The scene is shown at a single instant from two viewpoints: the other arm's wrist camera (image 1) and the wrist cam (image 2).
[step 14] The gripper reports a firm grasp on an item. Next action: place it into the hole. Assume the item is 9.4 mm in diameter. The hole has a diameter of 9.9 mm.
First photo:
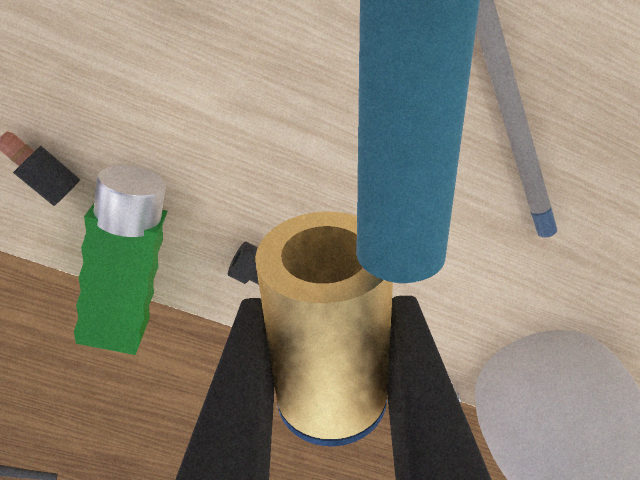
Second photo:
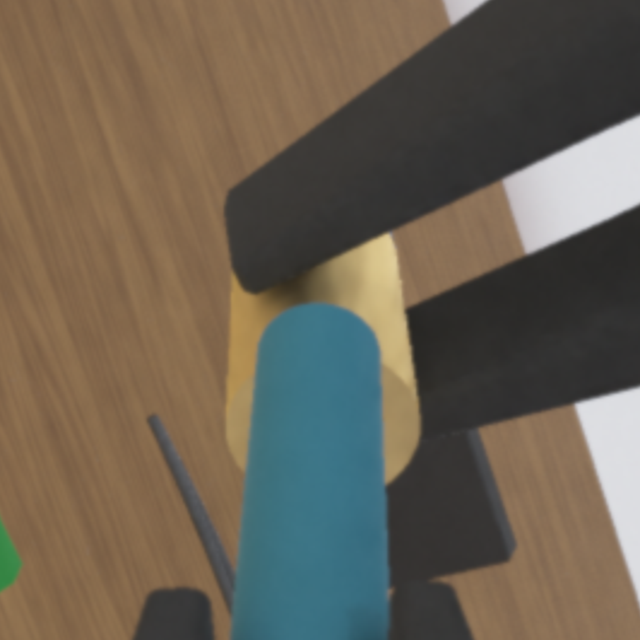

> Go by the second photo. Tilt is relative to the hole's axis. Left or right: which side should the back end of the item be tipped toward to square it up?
Right
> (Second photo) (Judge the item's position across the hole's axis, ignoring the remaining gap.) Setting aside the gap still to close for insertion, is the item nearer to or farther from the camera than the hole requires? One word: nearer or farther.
nearer
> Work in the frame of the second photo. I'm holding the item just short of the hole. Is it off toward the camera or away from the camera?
It's off toward the camera.
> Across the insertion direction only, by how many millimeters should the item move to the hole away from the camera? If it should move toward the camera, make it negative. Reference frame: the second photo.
+8.8 mm
